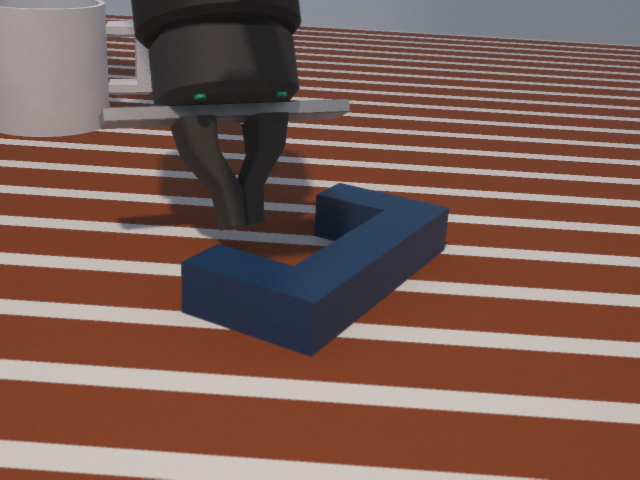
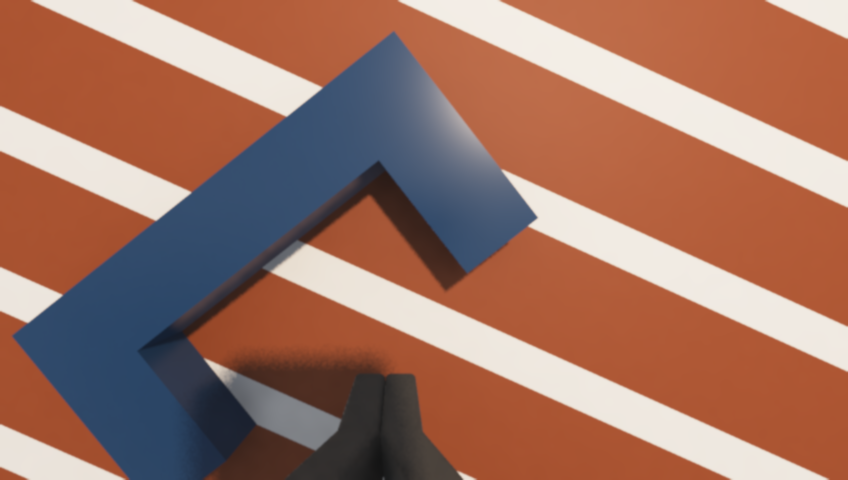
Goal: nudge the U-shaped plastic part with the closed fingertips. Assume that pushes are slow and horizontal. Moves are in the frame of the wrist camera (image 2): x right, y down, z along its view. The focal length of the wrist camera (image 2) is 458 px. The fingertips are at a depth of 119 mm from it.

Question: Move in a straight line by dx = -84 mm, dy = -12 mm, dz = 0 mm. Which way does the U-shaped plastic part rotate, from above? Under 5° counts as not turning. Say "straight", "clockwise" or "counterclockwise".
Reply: clockwise

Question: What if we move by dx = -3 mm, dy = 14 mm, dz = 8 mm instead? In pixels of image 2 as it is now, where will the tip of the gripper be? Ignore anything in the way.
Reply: (376, 443)

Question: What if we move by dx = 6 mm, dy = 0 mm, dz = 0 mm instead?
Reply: (409, 403)
